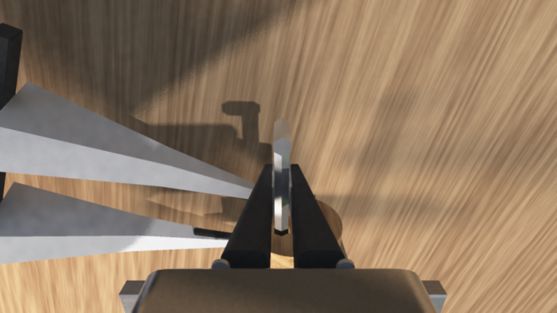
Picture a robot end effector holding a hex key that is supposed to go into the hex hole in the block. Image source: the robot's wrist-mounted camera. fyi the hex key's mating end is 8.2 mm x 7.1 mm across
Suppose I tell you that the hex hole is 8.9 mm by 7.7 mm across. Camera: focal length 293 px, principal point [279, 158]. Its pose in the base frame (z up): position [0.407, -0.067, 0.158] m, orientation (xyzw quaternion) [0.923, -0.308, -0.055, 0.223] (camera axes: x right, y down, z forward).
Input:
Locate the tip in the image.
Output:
[281, 226]
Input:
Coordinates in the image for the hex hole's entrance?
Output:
[281, 229]
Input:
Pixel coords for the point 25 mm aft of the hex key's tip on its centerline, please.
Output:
[281, 187]
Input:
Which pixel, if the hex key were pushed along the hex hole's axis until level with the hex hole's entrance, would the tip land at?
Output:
[281, 227]
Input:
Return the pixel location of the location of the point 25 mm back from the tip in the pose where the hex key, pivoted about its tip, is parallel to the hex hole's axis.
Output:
[281, 187]
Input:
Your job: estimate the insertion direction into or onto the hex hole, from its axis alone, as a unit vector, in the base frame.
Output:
[-0.59, -0.80, 0.00]
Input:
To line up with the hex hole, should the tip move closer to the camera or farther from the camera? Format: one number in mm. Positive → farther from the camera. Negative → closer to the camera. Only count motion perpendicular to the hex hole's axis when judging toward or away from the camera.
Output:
-2.2
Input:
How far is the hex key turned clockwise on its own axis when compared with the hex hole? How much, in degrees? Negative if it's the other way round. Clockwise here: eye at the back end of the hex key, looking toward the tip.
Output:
2
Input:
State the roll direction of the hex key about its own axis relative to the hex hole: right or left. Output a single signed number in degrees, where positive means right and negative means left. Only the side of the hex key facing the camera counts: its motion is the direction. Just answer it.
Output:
-2
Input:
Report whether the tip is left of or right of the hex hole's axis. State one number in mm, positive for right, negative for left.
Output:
0.1
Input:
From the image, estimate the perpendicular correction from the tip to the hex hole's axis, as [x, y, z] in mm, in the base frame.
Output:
[-0.1, 0.1, 2.2]
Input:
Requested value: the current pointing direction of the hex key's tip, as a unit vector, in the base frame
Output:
[-0.59, -0.80, 0.00]
